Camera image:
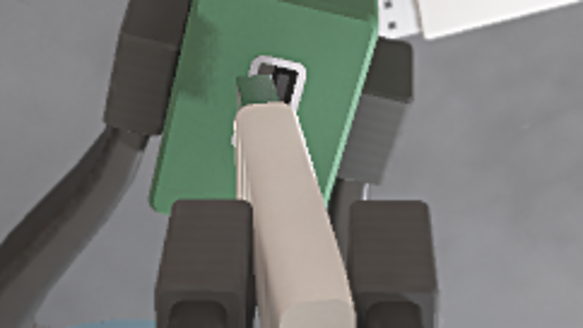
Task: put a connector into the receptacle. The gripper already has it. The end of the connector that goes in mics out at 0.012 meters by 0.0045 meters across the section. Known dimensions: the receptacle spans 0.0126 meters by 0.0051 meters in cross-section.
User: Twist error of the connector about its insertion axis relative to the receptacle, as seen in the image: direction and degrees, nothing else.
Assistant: counterclockwise 14°
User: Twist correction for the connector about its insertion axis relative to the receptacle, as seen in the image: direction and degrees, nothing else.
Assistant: clockwise 14°
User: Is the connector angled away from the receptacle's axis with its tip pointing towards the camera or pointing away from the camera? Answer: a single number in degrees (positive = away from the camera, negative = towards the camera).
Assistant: +4
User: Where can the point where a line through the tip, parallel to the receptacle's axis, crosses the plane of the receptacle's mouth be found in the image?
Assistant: [256, 104]
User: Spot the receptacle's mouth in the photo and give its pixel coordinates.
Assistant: [268, 107]
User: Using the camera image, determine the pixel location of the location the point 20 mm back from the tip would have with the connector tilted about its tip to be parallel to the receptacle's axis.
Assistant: [243, 205]
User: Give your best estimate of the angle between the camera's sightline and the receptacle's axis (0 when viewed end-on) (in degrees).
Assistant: 30
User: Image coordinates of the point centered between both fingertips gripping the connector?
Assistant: [301, 256]
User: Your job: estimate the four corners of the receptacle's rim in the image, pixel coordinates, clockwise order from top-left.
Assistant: [260, 61], [299, 70], [277, 152], [238, 144]
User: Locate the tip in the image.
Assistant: [254, 117]
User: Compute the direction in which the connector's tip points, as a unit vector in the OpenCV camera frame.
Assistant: [-0.16, -0.43, 0.89]
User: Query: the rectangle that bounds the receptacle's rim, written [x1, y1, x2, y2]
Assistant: [238, 61, 299, 152]
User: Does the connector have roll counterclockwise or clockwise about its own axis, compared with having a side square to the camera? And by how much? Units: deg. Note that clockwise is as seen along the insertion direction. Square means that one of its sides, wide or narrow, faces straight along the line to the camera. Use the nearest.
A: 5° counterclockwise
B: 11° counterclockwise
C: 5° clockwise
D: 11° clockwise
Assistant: D
